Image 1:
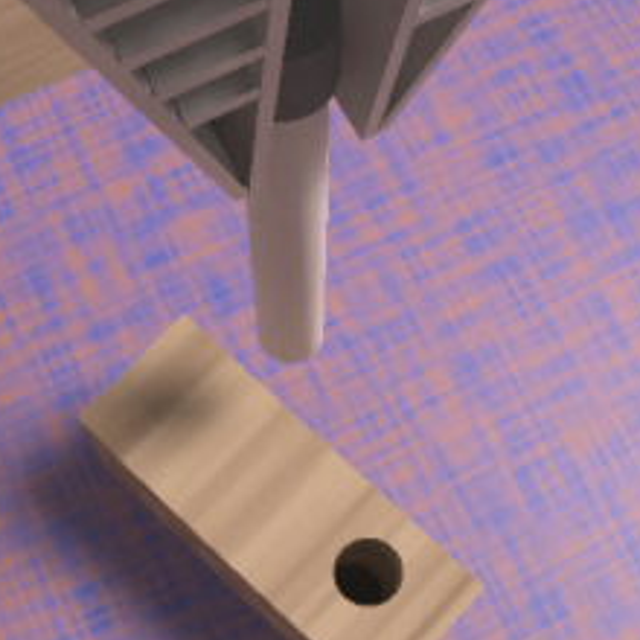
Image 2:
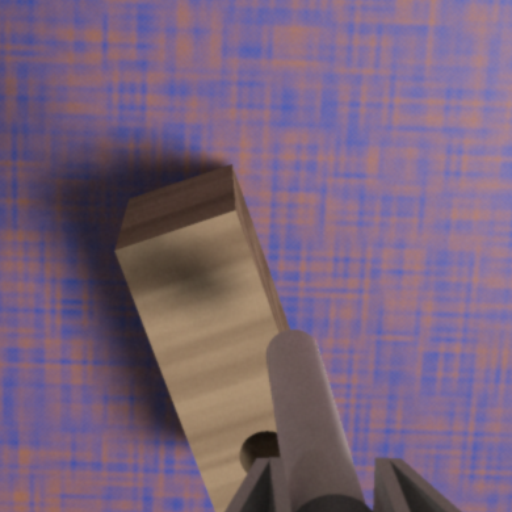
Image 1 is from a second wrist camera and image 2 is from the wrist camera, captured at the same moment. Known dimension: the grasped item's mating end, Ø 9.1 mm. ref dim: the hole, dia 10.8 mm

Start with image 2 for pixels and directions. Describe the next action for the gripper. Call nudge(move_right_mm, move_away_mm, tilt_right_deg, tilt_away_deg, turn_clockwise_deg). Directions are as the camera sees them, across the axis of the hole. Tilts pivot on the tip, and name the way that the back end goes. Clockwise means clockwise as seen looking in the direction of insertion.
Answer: nudge(-7.0, 31.7, -1, 5, 0)
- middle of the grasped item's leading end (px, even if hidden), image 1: (290, 335)
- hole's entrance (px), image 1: (368, 572)
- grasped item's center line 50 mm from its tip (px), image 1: (284, 157)
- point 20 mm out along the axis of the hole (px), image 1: (381, 555)
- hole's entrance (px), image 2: (266, 455)
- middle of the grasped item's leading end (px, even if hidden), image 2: (292, 353)
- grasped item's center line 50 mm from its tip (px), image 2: (320, 479)
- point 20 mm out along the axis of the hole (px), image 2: (271, 509)
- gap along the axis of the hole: 25.5 mm
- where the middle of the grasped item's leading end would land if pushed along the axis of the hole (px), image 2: (283, 301)
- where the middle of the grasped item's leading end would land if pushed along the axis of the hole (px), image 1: (286, 384)
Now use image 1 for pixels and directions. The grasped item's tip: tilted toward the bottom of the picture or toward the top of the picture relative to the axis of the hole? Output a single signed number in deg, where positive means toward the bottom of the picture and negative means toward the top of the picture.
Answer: +4
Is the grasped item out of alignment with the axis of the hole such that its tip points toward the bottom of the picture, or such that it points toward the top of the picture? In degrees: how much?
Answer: down, 4°
